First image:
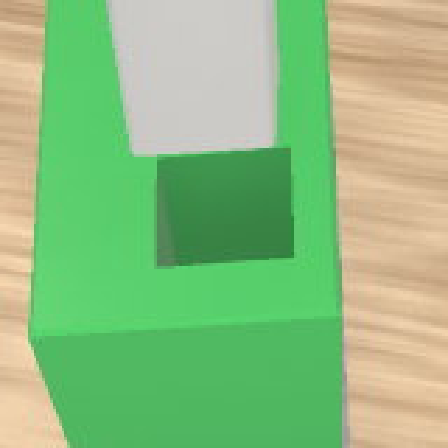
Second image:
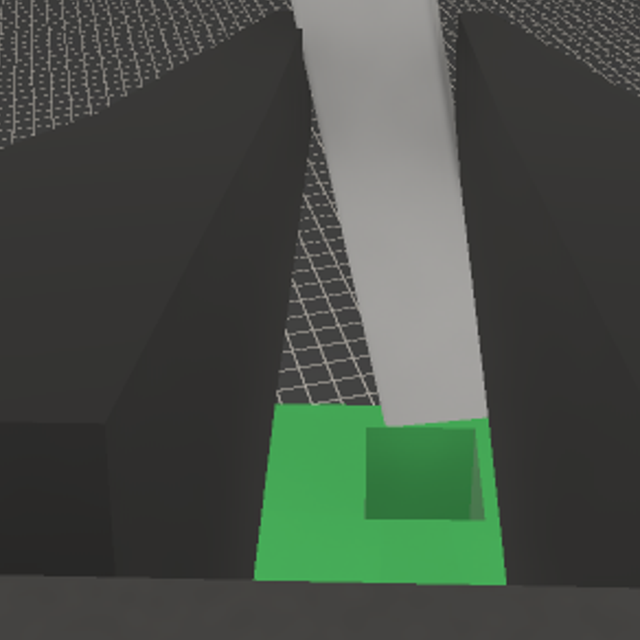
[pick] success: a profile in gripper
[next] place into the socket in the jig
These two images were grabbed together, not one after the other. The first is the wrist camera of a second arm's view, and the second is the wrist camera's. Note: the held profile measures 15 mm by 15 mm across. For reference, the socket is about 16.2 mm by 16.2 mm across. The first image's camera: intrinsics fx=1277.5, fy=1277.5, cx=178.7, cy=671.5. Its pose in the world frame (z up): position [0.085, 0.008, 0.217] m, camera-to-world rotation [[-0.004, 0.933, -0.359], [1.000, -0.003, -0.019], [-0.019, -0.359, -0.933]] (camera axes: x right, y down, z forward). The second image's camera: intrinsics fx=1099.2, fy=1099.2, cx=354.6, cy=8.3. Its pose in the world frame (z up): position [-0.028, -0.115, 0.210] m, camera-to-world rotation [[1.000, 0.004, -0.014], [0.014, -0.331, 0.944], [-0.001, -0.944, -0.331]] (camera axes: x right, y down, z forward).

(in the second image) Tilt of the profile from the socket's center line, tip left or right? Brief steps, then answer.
Tip at (440, 379)
50 mm back along its center line: (378, 54)
If it were straight, that would be at (453, 50)
The difference has a component of 74.6 px left
At about 8.61 px/mm, that's 74.6 / 8.61 = 8.7 mm
Its back end leans asin(8.7 / 50) = 10° that way, so its tip points right
So: right

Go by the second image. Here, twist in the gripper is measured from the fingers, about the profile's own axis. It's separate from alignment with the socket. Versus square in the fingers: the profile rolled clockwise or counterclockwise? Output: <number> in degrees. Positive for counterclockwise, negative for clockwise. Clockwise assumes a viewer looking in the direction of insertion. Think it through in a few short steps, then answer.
Across its tip, its midline runs from (385, 385) to (495, 374)
Square in the fingers, that would run from (385, 386) to (495, 373)
So it's rolled about 1° clockwise
So: -1

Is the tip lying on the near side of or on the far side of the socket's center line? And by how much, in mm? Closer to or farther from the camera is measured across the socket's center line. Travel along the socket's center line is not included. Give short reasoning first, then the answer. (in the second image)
The second image: tip at (440, 379), socket at (422, 471)
The first image: tip at (205, 105), socket at (223, 206)
Let g be the gap along the axis, d the offset away from the second image's camera, and s the offset to the right in the second image
s ≈ 1.9 mm
In the second image it looks 11.6 mm out along the axis: 0.67 g + 0.74 d - 0.01 s = 11.6
In the first image it looks -0.6 mm across the axis (right is positive): 0.99 d - 0.16 s = -0.6
Solving: g = 17.7 mm, d = -0.3 mm
So: 0.3 mm to the near side

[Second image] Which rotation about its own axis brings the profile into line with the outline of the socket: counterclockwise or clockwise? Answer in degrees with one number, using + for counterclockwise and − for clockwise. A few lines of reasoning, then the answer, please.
Across its tip, its midline runs from (385, 385) to (495, 374)
Matched to the socket, that would run from (385, 386) to (495, 372)
So it's rolled about 2° clockwise
So: 2

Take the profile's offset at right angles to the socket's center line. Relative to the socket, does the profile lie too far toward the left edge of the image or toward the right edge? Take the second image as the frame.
It lies too far toward the right edge.

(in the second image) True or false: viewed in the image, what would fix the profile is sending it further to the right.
False
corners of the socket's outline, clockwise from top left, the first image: (156, 158), (290, 146), (294, 257), (154, 268)
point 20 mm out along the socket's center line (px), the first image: (207, 72)
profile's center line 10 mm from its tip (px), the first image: (196, 14)
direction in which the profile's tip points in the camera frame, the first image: [0.11, 0.51, 0.85]
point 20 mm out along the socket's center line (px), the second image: (426, 363)
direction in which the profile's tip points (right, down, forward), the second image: [0.18, 0.90, 0.41]
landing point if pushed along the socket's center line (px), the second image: (436, 474)
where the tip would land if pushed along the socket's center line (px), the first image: (220, 220)

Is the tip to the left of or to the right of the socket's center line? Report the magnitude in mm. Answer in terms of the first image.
0.6 mm left
